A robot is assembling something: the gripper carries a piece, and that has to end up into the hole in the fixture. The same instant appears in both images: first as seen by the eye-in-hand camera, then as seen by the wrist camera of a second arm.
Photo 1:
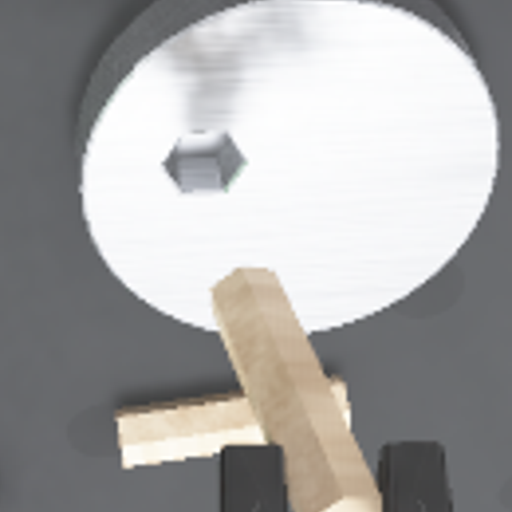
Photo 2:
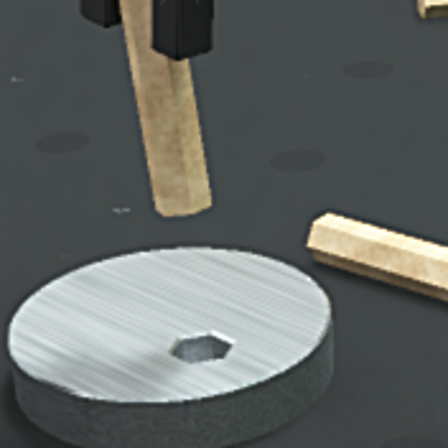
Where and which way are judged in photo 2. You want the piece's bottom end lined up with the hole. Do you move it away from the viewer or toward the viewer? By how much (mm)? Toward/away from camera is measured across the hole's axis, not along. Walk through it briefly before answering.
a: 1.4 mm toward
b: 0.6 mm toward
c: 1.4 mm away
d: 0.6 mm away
Photo 2: tip at (184,207), hole at (201,346)
Photo 1: tip at (243,293), hole at (204,164)
Let g be the gap along the axis, d the offset away from photo 2's camera, and s the offset to the right in photo 2
s ≈ -0.5 mm
In photo 2 it looks 20.8 mm out along the axis: 0.88 g + 0.47 d = 20.8
In photo 1 it looks 1.3 mm across the axis (right is positive): 0.64 d - 0.77 s = 1.3
Solving: g = 22.9 mm, d = 1.4 mm
Answer: a
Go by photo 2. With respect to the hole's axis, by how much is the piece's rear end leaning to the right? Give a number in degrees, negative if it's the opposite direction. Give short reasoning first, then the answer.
Tip at (184,207)
20 mm back along its center line: (161,74)
If it were straight, that would be at (171,78)
The difference has a component of 9.4 px to the left
At about 6.98 px/mm, that's 9.4 / 6.98 = 1.3 mm
Its rear end leans asin(1.3 / 20) = 4° that way, so its tip points to the right
Answer: -4
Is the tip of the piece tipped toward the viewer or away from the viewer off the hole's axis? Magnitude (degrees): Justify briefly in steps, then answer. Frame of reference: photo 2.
Tip at (184,207)
20 mm back along its center line: (161,74)
If it were straight, that would be at (171,78)
The difference has a component of 7.2 px away from the viewer
At about 2.47 px/mm, that's 7.2 / 2.47 = 2.9 mm
Its rear end leans asin(2.9 / 20) = 8° that way, so its tip points toward the viewer
Answer: 8° toward
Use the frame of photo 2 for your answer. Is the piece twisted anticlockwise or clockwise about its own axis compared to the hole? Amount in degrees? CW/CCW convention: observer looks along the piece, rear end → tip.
22° clockwise
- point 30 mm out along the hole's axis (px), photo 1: (240,335)
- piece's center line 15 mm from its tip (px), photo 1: (287,391)
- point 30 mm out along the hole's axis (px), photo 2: (183,166)
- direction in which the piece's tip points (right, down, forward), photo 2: [0.13, 0.90, 0.43]
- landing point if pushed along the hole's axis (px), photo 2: (197,343)
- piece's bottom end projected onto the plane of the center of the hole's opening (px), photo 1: (215,167)
